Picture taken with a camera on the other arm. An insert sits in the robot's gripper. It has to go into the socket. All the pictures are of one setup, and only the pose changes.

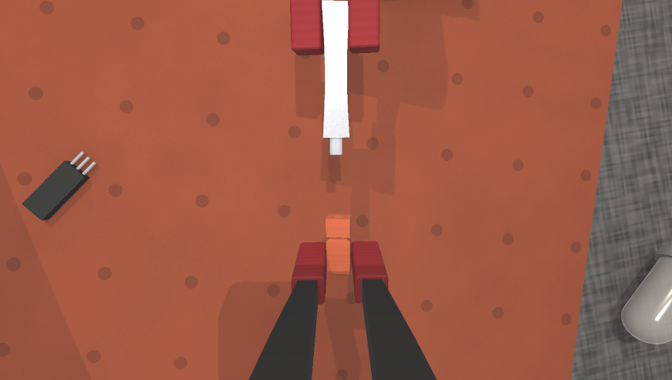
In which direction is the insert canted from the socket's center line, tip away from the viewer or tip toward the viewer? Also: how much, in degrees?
0 deg
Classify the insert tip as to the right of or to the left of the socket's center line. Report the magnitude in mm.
0.8 mm left
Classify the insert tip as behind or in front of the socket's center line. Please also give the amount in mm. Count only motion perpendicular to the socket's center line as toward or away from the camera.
1.7 mm in front
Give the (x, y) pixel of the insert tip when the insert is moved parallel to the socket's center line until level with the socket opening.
(336, 217)
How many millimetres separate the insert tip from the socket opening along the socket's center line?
24.5 mm

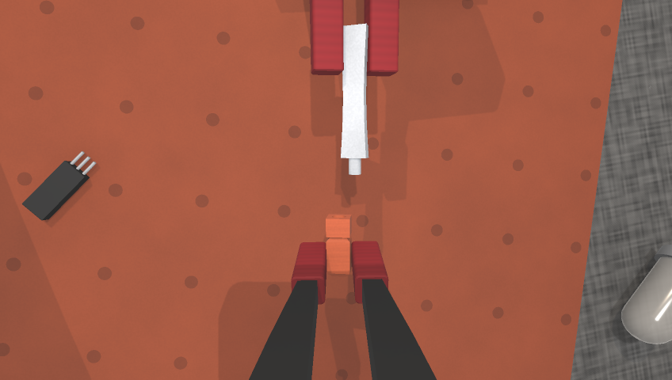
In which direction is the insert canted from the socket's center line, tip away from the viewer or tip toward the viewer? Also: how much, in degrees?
0 deg
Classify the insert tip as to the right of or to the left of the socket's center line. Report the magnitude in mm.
6.3 mm right
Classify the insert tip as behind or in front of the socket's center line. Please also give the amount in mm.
0.8 mm in front
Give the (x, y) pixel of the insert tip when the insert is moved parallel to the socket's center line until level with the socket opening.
(354, 217)
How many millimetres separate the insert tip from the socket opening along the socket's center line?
16.8 mm

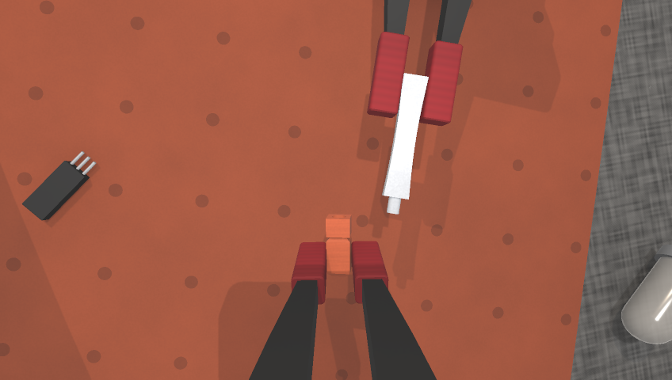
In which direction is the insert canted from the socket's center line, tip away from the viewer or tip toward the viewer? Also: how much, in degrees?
8 deg toward
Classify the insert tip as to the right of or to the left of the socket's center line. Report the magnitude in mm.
20.9 mm right
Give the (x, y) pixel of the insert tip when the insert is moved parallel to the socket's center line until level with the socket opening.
(392, 216)
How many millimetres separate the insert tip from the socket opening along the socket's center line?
1.4 mm

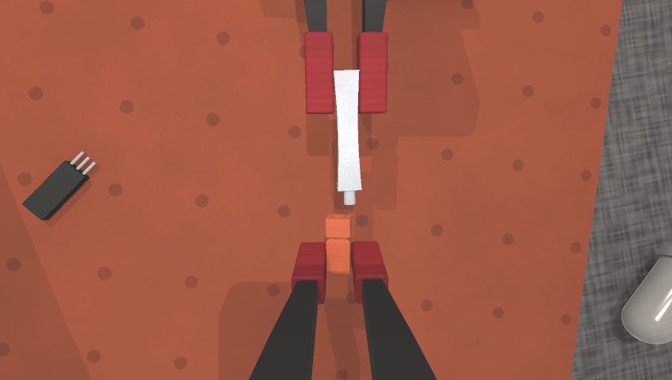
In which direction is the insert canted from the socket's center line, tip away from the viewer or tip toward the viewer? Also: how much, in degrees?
5 deg away
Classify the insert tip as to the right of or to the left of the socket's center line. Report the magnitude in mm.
4.4 mm right
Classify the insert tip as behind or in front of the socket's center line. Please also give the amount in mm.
10.2 mm behind
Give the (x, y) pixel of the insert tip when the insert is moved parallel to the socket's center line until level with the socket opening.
(349, 210)
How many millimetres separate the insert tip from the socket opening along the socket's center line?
3.0 mm

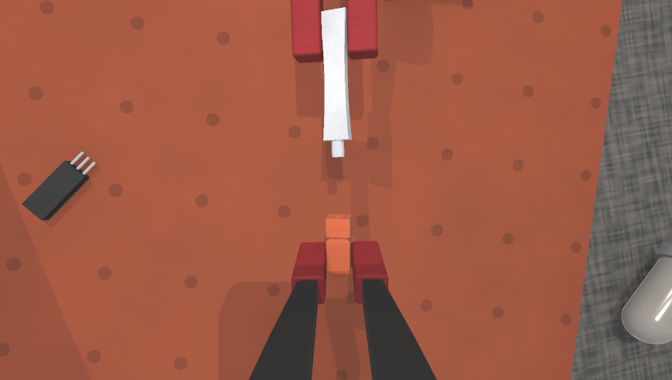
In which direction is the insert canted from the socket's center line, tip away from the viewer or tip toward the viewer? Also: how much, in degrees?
5 deg toward
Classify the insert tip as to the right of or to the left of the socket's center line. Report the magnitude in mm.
0.1 mm left
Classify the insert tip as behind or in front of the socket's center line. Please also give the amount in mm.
1.5 mm in front
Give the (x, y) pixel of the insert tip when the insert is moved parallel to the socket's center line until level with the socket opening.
(338, 217)
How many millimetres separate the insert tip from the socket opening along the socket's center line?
23.5 mm

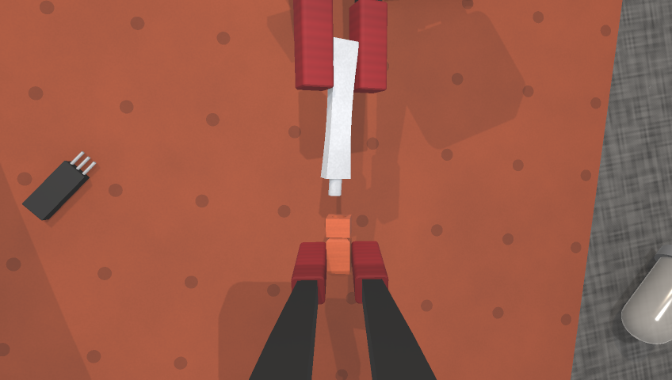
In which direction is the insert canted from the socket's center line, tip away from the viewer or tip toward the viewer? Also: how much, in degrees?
0 deg
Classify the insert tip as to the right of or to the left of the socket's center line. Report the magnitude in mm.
1.5 mm left
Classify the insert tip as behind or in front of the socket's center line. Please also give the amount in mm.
8.8 mm in front
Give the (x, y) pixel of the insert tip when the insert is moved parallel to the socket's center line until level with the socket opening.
(335, 222)
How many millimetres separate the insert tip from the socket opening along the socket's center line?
10.2 mm

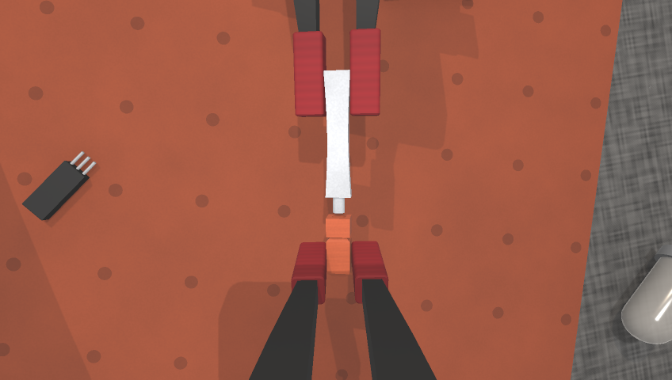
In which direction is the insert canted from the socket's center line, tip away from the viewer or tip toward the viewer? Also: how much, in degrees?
0 deg
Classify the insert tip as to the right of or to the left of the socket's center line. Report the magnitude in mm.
0.0 mm
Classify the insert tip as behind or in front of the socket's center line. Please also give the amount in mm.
0.0 mm
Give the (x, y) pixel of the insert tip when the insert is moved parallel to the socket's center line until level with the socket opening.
(338, 216)
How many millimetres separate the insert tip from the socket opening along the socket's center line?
1.7 mm

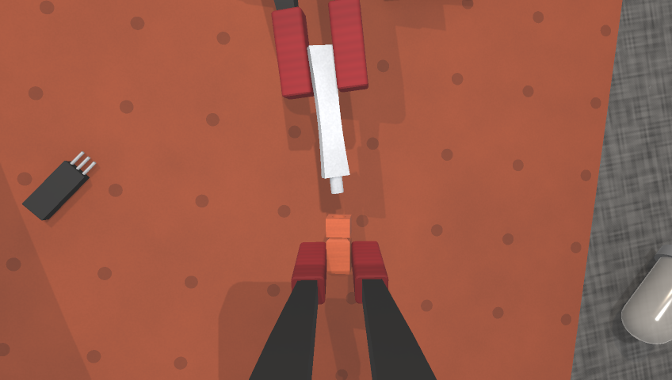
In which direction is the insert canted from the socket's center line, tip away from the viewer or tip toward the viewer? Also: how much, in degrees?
1 deg toward
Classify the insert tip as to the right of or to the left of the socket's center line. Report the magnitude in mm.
0.4 mm left
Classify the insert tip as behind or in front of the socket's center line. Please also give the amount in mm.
3.5 mm in front
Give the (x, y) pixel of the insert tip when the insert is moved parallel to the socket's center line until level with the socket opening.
(337, 218)
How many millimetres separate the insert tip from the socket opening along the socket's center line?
10.1 mm
